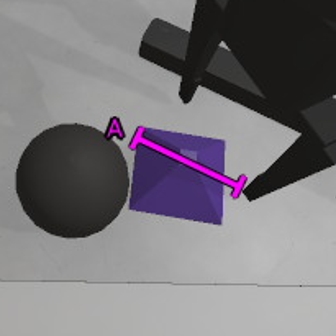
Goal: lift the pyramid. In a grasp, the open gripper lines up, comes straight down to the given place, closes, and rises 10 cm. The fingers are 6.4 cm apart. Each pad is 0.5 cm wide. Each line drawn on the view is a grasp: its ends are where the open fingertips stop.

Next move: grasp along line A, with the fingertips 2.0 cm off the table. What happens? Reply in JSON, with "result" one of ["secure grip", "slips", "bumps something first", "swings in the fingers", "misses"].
{"result": "slips"}
